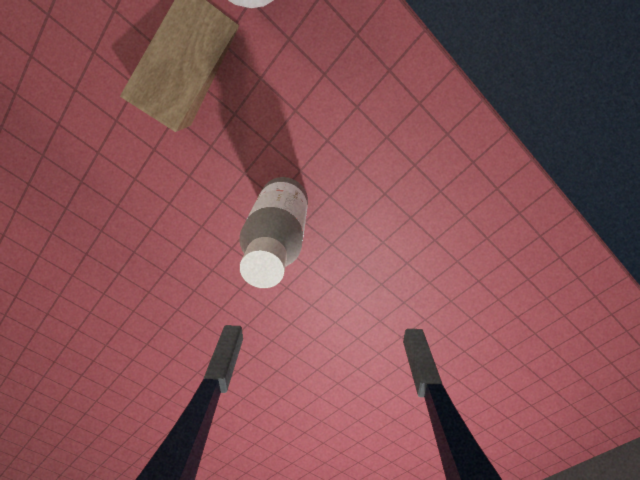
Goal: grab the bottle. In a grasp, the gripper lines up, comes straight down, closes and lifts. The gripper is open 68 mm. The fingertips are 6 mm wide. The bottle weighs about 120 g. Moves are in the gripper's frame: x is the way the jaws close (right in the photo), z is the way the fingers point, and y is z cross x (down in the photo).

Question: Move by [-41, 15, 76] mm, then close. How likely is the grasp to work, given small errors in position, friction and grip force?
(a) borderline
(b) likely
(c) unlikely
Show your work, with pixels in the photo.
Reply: Open fingertips: [208, 265] and [313, 267]
Their height above the table: 117 mm
Way in: clear.
The fingers overlap it by 6 mm from their tips.
Width at the pads: 27 mm
Once gripped, the pads press on it head-on.
Weight: about 120 g
Center of mass: [276, 223], 2 mm horizontally from the middle of where it's gripped
The pads can hold that.
Answer: b

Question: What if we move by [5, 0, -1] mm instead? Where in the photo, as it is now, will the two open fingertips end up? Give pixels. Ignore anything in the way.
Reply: [253, 333] and [416, 337]

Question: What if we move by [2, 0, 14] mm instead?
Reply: [254, 310] and [401, 313]

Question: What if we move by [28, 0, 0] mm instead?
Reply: [308, 333] and [470, 336]

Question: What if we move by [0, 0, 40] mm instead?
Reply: [259, 279] and [388, 281]

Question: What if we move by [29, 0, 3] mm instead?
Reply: [312, 328] and [470, 331]

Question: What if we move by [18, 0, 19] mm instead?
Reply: [289, 305] and [433, 307]

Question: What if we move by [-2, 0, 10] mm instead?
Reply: [243, 316] and [394, 319]

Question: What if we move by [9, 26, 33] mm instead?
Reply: [278, 326] and [402, 328]
